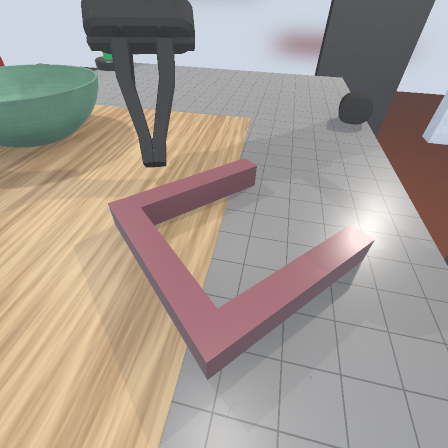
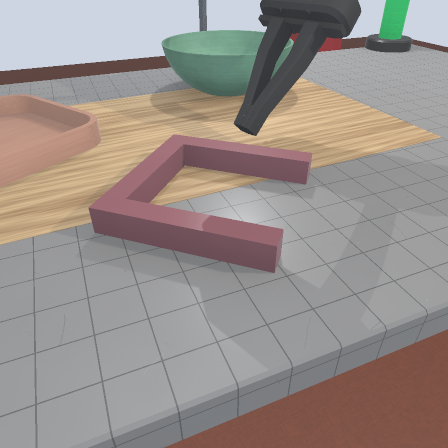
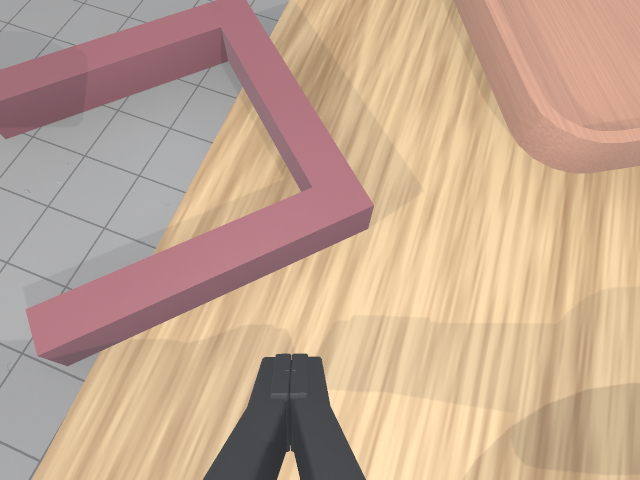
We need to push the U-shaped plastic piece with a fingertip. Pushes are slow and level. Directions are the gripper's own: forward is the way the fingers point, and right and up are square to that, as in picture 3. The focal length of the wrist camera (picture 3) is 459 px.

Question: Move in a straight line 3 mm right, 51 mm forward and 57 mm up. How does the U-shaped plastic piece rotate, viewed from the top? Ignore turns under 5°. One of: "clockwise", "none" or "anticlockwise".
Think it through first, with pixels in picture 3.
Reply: The push goes from (292, 379) to (301, 191).
In picture 3, it goes mostly up.
The center of mass is at (199, 140). Projected to the push's height, it's at (196, 133).
The push's line passes right of the center of mass.
Pushing up, right of the center of mass, turns it counterclockwise.
Answer: anticlockwise
